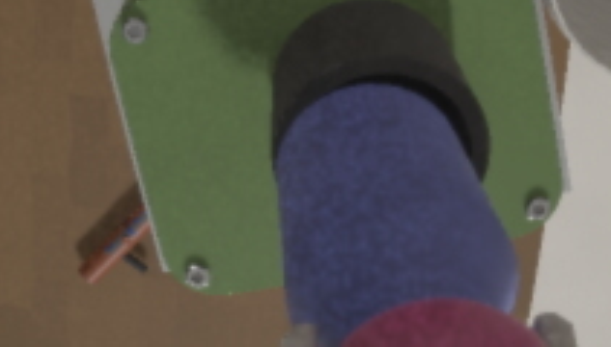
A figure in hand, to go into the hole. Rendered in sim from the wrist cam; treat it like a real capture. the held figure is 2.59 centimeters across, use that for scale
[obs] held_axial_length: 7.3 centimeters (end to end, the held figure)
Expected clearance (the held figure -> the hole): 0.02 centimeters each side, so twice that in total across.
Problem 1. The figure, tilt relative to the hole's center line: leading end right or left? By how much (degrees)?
Left, 2°
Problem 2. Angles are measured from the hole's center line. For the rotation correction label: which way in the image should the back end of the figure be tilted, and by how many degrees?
Left, 2°
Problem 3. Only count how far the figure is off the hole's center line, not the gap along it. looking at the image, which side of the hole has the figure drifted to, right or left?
left
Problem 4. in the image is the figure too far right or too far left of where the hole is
too far left
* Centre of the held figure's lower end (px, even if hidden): [368, 167]
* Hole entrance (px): [382, 156]
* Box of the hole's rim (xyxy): [291, 73, 471, 233]
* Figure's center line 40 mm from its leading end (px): [408, 305]
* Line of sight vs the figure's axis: 24°
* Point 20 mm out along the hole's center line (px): [397, 215]
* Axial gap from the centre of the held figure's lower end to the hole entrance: 5.1 mm
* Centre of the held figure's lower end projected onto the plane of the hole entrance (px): [365, 153]
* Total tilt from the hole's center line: 2°
